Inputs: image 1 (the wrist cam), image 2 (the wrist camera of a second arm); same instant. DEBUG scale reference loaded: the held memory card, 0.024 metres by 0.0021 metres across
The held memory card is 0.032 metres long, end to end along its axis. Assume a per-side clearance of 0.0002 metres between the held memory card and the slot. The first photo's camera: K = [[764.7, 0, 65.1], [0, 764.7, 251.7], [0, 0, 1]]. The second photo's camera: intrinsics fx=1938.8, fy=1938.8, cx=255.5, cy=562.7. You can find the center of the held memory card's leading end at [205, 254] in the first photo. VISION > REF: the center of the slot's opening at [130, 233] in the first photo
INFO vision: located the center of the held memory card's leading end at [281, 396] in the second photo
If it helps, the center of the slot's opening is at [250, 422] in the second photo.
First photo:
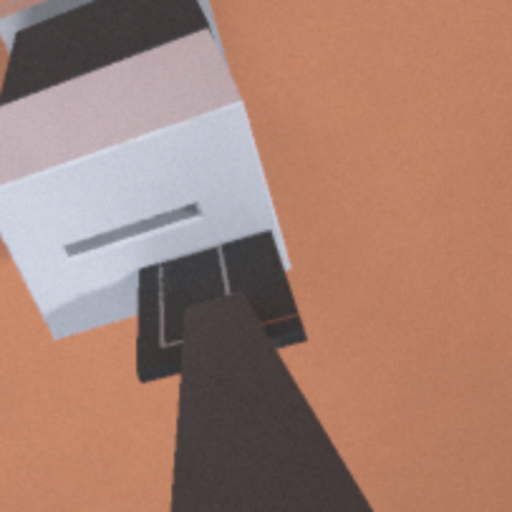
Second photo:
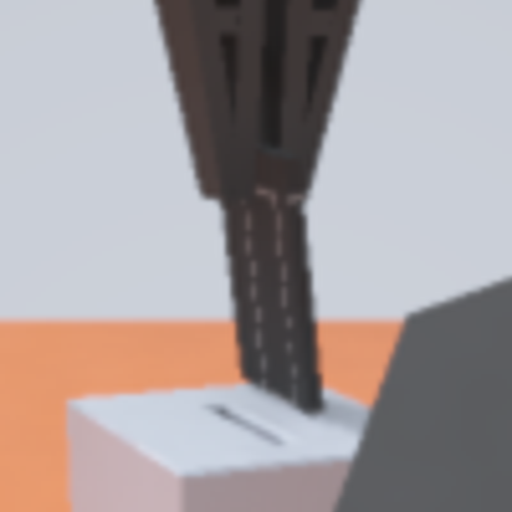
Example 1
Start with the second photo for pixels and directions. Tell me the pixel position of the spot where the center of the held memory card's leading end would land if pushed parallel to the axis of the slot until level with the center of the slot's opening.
[281, 401]
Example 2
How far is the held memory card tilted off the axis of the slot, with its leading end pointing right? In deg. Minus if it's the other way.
5
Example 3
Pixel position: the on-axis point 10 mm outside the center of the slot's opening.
[249, 341]
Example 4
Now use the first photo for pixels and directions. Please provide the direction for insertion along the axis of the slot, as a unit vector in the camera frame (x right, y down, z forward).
[0.02, -0.53, 0.85]
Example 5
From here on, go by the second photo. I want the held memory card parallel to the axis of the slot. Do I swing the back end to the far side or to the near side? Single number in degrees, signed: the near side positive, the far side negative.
-4
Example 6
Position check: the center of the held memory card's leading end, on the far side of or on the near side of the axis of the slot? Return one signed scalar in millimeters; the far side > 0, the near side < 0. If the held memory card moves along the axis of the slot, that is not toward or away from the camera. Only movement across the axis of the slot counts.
13.2
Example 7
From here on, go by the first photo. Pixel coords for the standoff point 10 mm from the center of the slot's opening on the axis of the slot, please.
[133, 264]
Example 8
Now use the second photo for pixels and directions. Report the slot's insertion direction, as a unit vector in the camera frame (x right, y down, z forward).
[0.01, 0.96, 0.27]
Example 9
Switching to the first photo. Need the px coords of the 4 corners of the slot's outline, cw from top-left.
[63, 248], [195, 205], [199, 216], [68, 259]
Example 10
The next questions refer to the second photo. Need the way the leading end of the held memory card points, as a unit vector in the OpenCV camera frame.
[0.11, 0.93, 0.34]
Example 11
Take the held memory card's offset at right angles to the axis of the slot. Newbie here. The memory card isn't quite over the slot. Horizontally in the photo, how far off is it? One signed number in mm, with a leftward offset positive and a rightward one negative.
-3.9 mm
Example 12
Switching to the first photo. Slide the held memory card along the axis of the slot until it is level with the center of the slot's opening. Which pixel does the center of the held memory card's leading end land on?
[204, 251]
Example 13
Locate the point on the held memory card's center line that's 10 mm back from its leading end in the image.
[209, 281]
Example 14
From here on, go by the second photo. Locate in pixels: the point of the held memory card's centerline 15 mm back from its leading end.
[269, 281]
